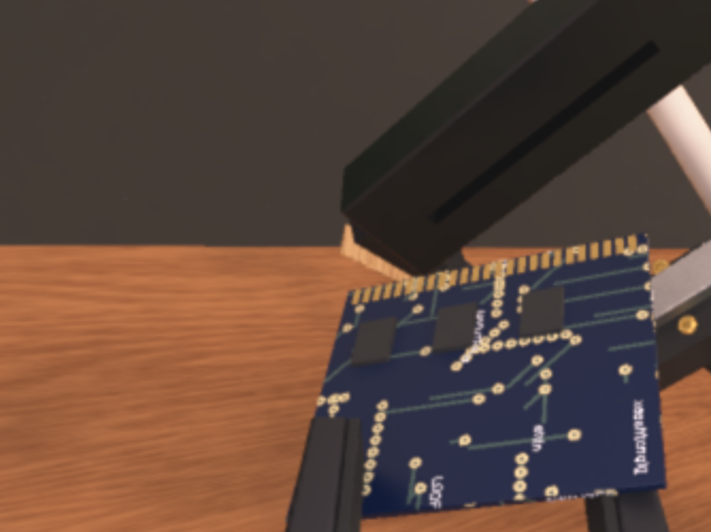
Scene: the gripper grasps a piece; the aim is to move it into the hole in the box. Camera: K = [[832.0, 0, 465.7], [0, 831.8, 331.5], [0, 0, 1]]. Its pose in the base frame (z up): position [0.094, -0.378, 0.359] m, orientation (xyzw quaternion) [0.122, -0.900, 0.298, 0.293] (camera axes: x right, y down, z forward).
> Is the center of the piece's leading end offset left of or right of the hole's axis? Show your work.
Leading end at (490, 265), hole at (534, 139)
Gap along the axis ≈ 27.4 mm
Pushed straight in, it lands at (479, 172)
Its miss has a component of 60.2 px left
Scale that way ≈ 5.34 px/mm
Offset = 60.2 / 5.34 = 11.3 mm
Answer: Left
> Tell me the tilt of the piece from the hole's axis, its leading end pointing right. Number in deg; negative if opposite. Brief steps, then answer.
Leading end at (490, 265)
30 mm back along its center line: (474, 407)
If it were straight, that would be at (506, 402)
The difference has a component of 33.0 px left
At about 7.01 px/mm, that's 33.0 / 7.01 = 4.7 mm
Its tail end leans asin(4.7 / 30) = 9° that way, so its leading end points right
Answer: +9
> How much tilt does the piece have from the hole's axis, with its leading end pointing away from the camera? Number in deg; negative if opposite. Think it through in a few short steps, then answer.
Leading end at (490, 265)
30 mm back along its center line: (474, 407)
If it were straight, that would be at (506, 402)
The difference has a component of 2.1 px away from the camera
At about 4.55 px/mm, that's 2.1 / 4.55 = 0.5 mm
Its tail end leans asin(0.5 / 30) = 1° that way, so its leading end points toward the camera
Answer: -1
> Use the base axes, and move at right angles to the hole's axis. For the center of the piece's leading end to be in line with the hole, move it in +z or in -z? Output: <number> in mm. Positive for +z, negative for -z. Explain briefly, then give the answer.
Move right ≈ 11.3 mm, along [-0.69, -0.12, 0.72]
Move away from the camera ≈ -5.0 mm, along [-0.73, 0.12, -0.68]
z: 11.3 × 0.72 + -5.0 × -0.68 = 11.5 mm
Answer: +11.5
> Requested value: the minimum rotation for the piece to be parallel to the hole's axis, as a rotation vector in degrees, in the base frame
[7, -1, 5]
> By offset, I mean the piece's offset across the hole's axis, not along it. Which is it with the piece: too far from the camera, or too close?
Too far from the camera, 5.0 mm.
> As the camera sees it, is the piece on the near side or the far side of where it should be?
the far side
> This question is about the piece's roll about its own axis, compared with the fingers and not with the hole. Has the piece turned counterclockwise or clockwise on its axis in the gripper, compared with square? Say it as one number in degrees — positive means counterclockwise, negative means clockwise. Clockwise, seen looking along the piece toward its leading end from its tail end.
+21
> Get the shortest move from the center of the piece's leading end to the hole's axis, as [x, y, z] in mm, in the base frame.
[-4.1, -2.0, 11.5]
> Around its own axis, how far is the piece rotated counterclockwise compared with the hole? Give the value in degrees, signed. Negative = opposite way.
-23
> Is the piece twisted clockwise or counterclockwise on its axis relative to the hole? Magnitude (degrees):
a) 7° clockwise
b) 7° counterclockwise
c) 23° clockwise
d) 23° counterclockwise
c
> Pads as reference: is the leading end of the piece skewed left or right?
Right
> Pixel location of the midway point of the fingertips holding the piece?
(474, 443)
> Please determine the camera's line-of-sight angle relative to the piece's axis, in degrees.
43
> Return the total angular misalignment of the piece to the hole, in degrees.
9
